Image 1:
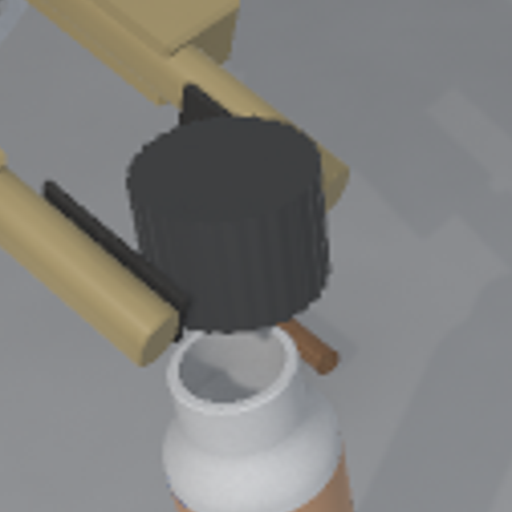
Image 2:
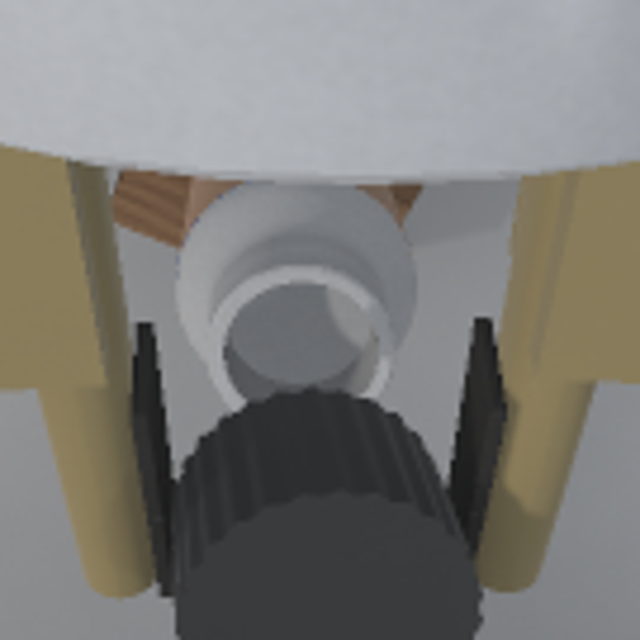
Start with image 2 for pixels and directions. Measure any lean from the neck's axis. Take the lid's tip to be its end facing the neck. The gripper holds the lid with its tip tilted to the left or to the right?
The tip is tilted to the left.
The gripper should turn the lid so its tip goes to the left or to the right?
So the tip goes to the right.
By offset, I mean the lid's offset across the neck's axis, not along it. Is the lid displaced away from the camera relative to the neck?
Yes
